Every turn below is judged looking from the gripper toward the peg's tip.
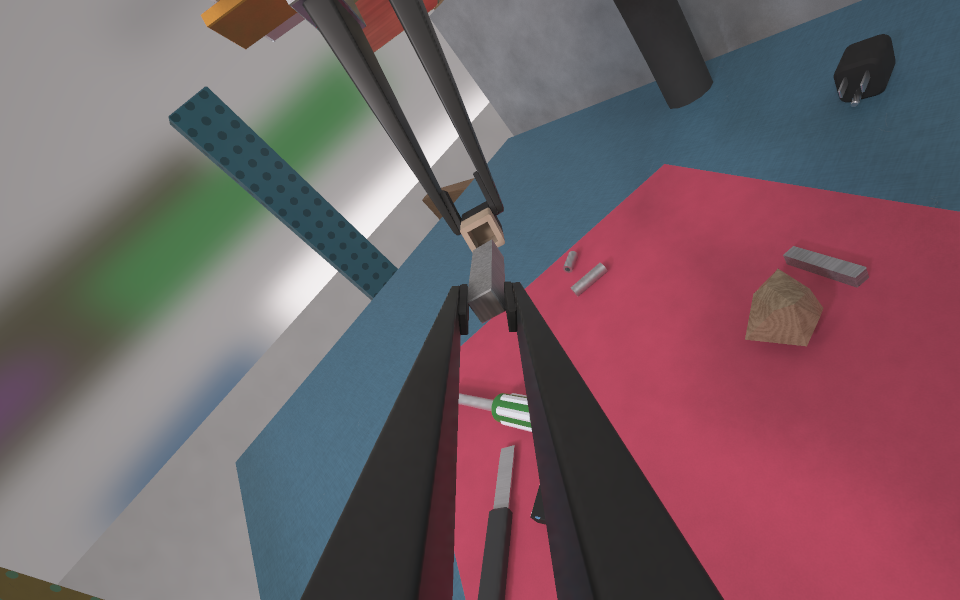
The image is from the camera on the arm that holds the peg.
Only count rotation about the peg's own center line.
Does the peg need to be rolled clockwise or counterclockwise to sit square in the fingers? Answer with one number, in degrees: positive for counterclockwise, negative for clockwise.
-29

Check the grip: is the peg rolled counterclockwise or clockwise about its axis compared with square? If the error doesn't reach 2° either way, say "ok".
counterclockwise
